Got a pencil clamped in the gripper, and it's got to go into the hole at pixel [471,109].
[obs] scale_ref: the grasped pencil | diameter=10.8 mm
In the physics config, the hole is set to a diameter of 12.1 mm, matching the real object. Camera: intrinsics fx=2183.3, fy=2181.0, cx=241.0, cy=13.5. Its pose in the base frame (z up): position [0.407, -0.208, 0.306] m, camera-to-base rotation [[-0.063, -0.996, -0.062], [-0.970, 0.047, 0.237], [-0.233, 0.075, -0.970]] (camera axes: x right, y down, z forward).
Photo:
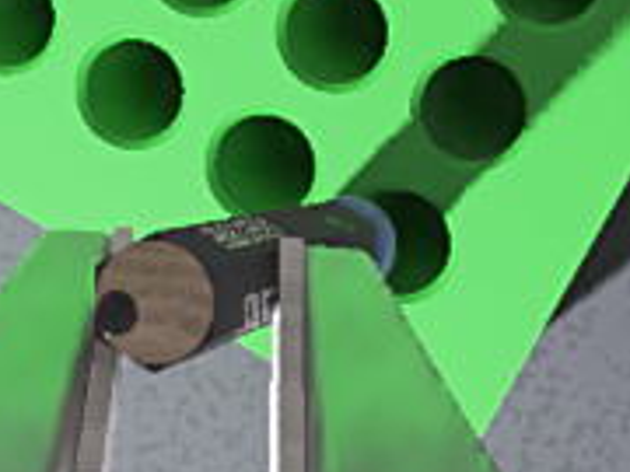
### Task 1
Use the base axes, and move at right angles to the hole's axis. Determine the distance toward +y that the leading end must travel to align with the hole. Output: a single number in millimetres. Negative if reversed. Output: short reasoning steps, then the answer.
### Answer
Move to the right ≈ 13.5 mm, along [-0.07, -1.00, 0.00]
Move toward the bottom of the picture ≈ -15.5 mm, along [-1.00, 0.07, 0.00]
y: 13.5 × -1.0 + -15.5 × 0.07 = -14.6 mm
Answer: -14.6
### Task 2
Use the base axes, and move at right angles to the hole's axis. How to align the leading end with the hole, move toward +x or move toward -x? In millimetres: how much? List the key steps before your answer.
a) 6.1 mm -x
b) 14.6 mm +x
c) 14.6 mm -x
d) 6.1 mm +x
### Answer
Move to the right ≈ 13.5 mm, along [-0.07, -1.00, 0.00]
Move toward the bottom of the picture ≈ -15.5 mm, along [-1.00, 0.07, 0.00]
x: 13.5 × -0.07 + -15.5 × -1.0 = 14.6 mm
Answer: b
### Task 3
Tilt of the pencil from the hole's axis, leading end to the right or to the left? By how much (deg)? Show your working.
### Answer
Leading end at [350, 244]
50 mm back along its center line: [255, 272]
If it were straight, that would be at [248, 341]
The difference has a component of 5.5 px to the right
At about 10.72 px/mm, that's 5.5 / 10.72 = 0.5 mm
Its back end leans asin(0.5 / 50) = 1° that way, so its leading end points to the left
Answer: Left, 1°
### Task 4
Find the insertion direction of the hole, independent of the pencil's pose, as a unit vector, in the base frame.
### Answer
[0.00, 0.00, -1.00]
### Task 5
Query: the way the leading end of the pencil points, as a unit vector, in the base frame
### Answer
[-0.13, 0.02, -0.99]
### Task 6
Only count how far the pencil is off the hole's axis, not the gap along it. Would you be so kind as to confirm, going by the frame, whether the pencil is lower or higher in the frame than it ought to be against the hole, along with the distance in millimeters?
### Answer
Lower, 15.5 mm
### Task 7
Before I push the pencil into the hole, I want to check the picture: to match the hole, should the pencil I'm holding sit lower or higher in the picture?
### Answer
higher
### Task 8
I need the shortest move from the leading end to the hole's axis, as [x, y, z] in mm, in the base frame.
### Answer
[14.6, -14.4, 0.0]
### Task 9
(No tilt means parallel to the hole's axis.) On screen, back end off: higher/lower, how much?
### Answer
Higher, 7°
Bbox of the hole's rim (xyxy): [418, 55, 525, 162]
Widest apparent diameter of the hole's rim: 109 px
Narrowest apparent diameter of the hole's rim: 106 px
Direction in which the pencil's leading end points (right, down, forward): [0.22, 0.05, 0.97]
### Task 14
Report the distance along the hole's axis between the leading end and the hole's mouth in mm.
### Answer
Hard to tell when looking along the axis: roughly 0 to 23 mm. A side view would help.
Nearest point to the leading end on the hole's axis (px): [469, 111]
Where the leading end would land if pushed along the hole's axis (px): [353, 241]
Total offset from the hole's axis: 20.5 mm
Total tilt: 7°
